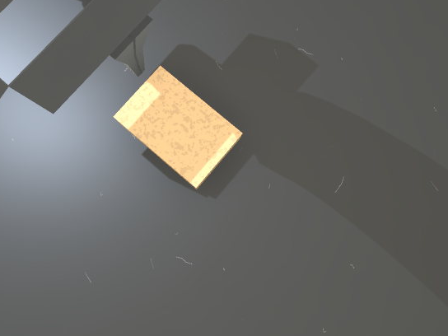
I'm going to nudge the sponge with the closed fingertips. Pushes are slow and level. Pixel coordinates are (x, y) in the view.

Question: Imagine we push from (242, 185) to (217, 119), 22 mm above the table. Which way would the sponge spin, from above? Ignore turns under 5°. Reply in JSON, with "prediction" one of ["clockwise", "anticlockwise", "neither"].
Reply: {"prediction": "anticlockwise"}
